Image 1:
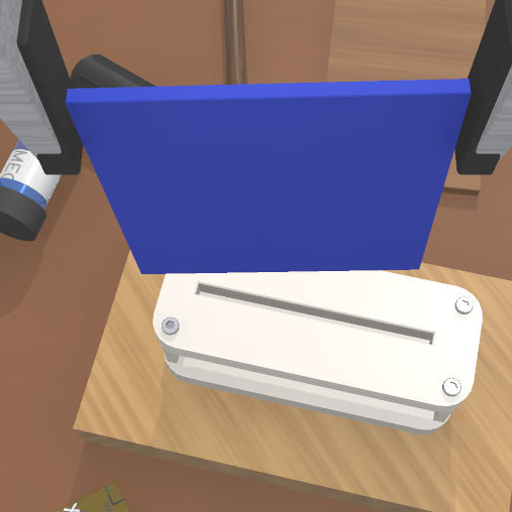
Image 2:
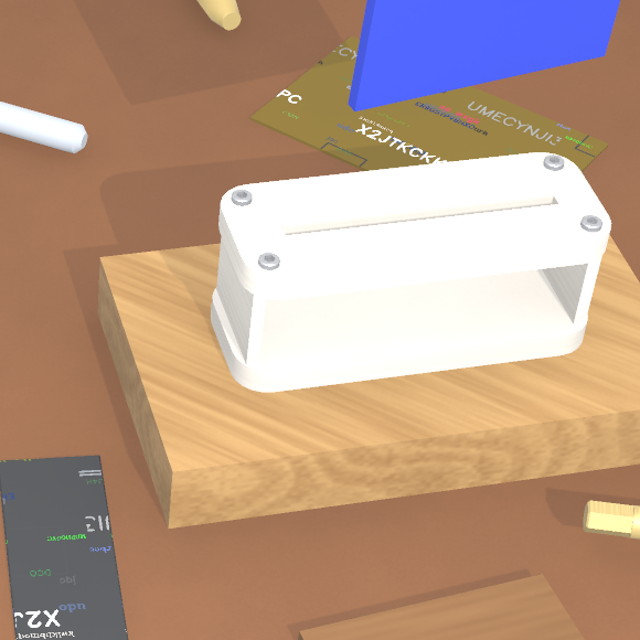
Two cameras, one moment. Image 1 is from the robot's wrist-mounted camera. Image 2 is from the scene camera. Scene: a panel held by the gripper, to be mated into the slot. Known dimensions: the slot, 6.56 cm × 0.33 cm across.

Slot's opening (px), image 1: x=313, y=313
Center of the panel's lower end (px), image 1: x=279, y=266
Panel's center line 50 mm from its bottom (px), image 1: x=271, y=156
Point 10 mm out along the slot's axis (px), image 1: x=315, y=299
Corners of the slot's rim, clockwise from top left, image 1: x=198, y=282, x=433, y=332, x=432, y=344, x=195, y=293
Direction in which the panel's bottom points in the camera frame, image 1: [0.04, 0.40, 0.92]
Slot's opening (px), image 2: x=422, y=213
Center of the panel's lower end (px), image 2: x=479, y=80
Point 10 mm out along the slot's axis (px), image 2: x=428, y=178
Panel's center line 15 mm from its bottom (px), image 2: x=492, y=21
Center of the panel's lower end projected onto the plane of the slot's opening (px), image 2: x=456, y=202
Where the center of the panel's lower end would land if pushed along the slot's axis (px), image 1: x=277, y=315

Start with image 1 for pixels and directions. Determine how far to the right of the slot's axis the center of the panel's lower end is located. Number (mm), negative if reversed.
-9.6

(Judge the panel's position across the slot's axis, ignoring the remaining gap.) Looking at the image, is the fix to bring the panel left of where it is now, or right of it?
The fix is to bring it right.

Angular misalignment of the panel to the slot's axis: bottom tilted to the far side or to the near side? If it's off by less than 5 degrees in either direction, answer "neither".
neither

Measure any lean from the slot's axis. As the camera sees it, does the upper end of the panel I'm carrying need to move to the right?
Yes

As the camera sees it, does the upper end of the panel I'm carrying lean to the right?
No

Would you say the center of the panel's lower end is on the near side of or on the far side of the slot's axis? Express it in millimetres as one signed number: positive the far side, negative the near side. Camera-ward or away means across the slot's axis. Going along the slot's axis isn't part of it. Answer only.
-1.6

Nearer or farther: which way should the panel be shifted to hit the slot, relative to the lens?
Farther

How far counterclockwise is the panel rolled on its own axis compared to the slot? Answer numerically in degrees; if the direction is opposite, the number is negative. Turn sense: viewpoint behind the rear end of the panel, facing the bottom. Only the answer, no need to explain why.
13

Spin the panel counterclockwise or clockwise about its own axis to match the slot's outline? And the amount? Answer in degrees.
Clockwise, 13 degrees

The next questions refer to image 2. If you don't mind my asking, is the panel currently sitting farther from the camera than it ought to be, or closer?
farther

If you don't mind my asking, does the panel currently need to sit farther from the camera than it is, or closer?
closer

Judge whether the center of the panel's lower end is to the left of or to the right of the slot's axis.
Right

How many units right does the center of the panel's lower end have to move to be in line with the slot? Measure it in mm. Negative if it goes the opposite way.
-7.2

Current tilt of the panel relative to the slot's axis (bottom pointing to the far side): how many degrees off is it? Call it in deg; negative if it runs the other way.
-1

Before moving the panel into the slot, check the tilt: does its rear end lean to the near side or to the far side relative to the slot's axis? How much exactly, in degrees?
Far side, 1 degree
